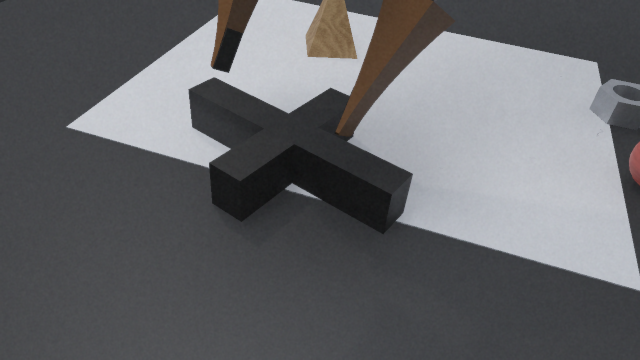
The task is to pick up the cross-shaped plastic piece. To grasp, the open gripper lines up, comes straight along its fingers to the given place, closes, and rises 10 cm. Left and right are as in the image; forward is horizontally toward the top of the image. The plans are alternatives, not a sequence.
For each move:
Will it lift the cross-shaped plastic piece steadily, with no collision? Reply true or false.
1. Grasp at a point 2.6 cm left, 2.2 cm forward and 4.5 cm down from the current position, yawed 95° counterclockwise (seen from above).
true
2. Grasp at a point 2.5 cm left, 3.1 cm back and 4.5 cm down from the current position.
true
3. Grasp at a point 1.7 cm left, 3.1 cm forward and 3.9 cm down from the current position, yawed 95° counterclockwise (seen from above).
true
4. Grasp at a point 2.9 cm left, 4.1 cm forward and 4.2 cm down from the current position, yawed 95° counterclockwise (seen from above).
true
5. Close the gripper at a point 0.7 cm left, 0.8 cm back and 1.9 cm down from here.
false
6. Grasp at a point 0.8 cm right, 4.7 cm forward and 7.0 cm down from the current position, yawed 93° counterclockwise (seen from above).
false
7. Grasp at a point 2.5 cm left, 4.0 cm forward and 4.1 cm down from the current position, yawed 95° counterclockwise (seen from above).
true
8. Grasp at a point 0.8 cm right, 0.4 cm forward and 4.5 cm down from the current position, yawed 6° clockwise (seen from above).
false
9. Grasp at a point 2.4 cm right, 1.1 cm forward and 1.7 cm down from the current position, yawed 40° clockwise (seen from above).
false
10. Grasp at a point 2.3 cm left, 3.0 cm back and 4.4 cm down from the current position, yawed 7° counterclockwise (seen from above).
true
